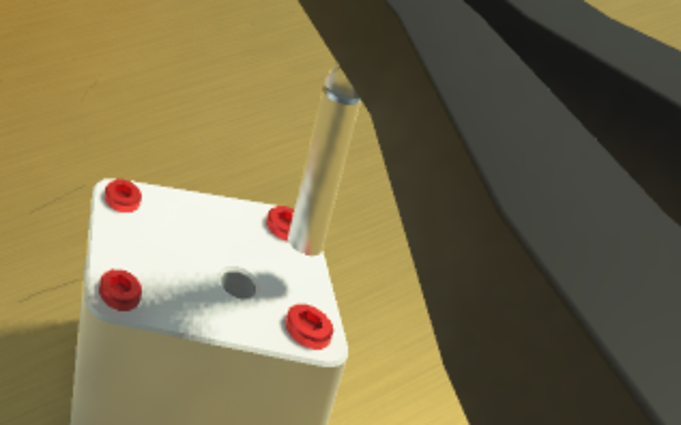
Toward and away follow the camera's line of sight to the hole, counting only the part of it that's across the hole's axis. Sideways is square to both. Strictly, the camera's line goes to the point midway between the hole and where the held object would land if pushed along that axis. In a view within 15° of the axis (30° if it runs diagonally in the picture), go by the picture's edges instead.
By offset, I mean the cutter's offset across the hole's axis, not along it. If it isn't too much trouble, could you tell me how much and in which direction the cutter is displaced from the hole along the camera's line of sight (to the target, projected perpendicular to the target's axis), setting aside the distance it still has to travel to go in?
4.9 mm away from the camera
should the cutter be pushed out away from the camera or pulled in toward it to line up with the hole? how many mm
pulled in toward the camera, 4.9 mm
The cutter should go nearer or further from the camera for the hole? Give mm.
Nearer, 4.9 mm.
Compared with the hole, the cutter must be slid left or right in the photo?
Left
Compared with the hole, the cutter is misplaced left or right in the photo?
Right
